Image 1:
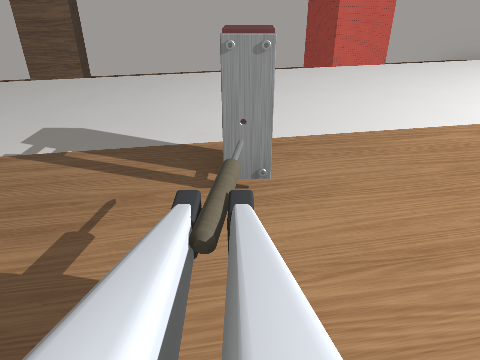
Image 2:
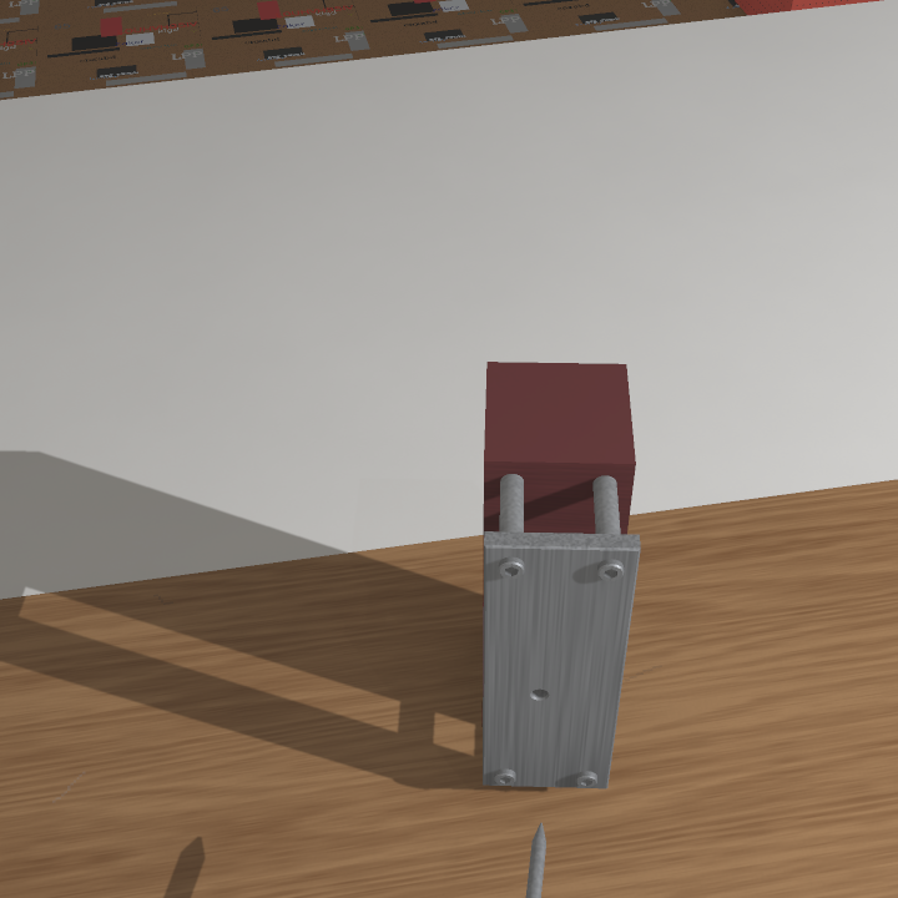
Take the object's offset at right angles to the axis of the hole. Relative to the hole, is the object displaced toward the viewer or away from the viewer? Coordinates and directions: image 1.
Toward the viewer
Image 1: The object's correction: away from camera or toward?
Away from the camera.
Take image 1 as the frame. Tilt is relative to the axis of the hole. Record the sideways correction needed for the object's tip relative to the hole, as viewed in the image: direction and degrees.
Left, 6°
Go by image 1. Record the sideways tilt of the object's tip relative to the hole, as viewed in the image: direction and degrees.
Right, 6°
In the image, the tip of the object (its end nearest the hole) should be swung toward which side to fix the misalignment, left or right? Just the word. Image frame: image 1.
left
